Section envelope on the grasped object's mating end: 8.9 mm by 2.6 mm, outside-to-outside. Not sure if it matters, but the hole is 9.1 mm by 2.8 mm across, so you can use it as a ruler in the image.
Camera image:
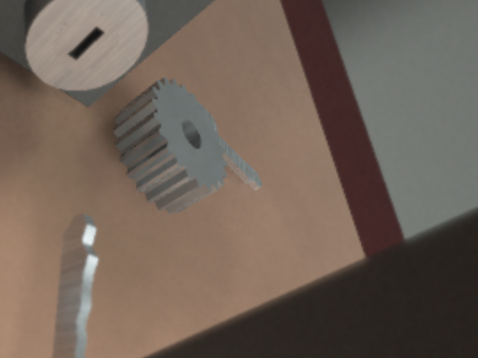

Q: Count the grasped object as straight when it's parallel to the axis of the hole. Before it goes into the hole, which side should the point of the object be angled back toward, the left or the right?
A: It should be angled back toward the left.

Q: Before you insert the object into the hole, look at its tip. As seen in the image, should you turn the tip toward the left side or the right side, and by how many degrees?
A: The left side, 10 degrees

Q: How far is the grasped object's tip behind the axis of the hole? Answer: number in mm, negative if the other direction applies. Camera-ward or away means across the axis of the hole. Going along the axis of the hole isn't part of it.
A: +3.2
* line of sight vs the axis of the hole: 43°
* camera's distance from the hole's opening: 15.3 cm
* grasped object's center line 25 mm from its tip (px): (73, 331)
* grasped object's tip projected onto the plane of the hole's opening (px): (68, 58)

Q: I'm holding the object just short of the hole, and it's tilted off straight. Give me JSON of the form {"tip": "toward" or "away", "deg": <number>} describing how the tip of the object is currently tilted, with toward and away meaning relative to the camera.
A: {"tip": "toward", "deg": 9}

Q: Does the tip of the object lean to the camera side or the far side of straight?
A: It leans to the camera side, by 9°.
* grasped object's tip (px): (83, 216)
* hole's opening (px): (85, 43)
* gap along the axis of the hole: 42.9 mm
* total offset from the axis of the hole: 5.3 mm
